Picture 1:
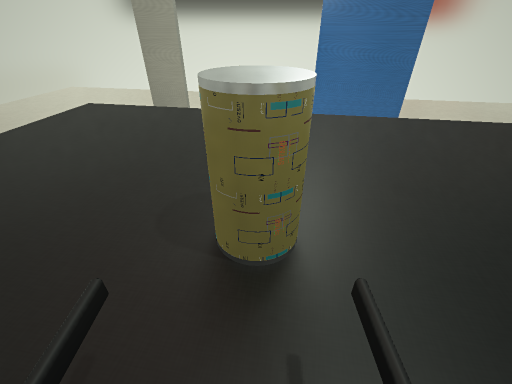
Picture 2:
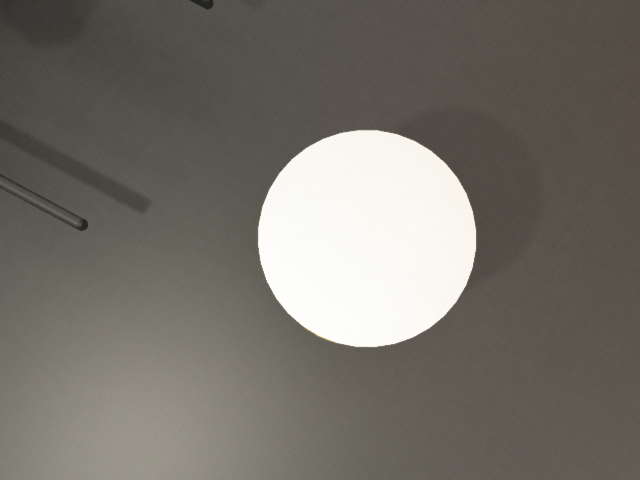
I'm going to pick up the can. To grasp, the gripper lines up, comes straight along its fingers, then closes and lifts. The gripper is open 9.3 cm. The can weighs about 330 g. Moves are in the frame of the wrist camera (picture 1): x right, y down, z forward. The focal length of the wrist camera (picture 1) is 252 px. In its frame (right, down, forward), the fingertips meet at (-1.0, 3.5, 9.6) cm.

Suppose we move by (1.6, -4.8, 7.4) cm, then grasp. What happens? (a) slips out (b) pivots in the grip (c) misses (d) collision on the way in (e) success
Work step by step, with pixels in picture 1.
Open fingertips: (196, 173) and (334, 173)
Their height above the table: 6.1 cm
Way in: clear.
The fingers overlap it by 2.6 cm from their tips.
Width at the pads: 6.3 cm
Once gripped, the pads press on it about 15° from head-on.
Weight: about 330 g
Center of mass: (256, 168)
The pads can hold that.
Answer: e

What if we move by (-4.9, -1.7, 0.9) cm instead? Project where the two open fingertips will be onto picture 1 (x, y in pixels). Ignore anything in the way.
(4, 237) and (227, 237)

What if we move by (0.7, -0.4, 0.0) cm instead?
(124, 273) and (369, 273)
